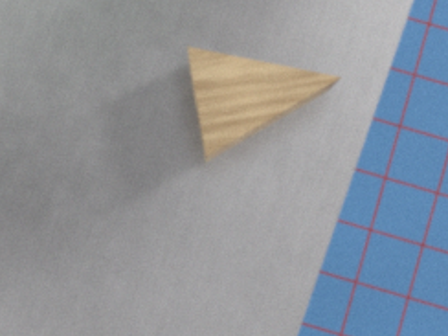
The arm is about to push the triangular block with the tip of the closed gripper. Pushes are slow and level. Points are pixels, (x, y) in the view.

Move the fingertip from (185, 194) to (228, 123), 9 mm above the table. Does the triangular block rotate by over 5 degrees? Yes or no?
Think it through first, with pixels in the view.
In the view, it goes mostly up.
The center of mass is at (242, 99). Projected to the push's height, it's at (241, 103).
The push's line passes through the center of mass.
Pushing up, through the center of mass, slides it with almost no turn.
Answer: No
